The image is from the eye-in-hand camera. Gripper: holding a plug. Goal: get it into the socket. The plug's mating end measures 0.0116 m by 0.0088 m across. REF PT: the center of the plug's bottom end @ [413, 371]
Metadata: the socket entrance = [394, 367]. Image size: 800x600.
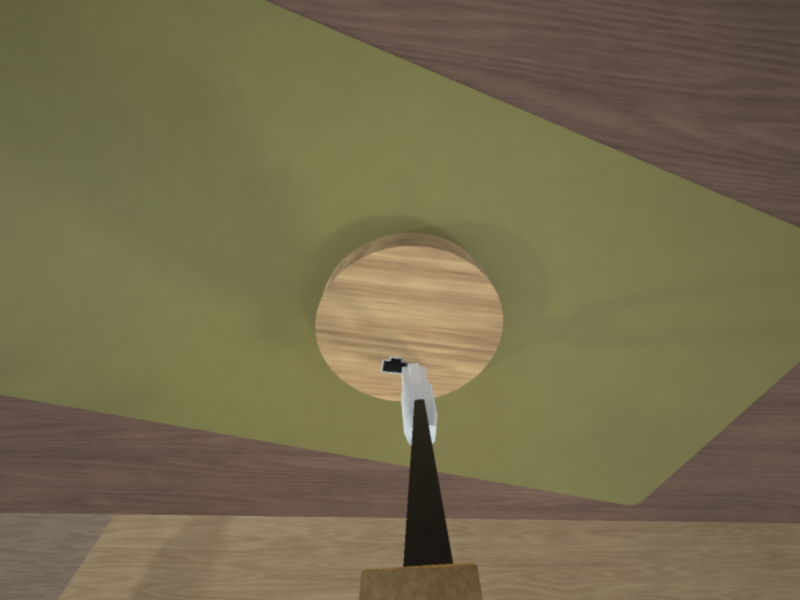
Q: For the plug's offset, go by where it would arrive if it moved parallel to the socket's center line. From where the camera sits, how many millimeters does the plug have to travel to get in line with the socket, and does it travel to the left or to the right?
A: 9 mm, to the left
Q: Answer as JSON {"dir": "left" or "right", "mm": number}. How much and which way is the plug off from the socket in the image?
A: {"dir": "right", "mm": 9}
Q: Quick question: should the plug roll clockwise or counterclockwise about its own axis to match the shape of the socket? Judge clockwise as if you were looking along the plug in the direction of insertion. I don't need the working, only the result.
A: Clockwise
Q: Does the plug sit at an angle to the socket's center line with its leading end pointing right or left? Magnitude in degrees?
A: 2° left
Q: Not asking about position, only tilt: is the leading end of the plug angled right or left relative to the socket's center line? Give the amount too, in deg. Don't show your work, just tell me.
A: 2° left
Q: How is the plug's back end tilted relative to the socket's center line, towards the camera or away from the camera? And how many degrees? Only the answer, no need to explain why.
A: 0°
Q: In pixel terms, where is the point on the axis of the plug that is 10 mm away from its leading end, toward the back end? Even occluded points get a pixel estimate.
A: [415, 385]
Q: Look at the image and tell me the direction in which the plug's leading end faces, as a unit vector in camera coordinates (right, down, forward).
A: [-0.08, -0.49, 0.87]
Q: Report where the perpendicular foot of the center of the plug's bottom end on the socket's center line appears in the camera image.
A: [394, 373]
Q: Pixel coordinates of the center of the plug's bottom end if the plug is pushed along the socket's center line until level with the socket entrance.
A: [412, 365]
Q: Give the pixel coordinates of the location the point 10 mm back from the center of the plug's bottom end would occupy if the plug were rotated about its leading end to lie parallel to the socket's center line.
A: [414, 385]
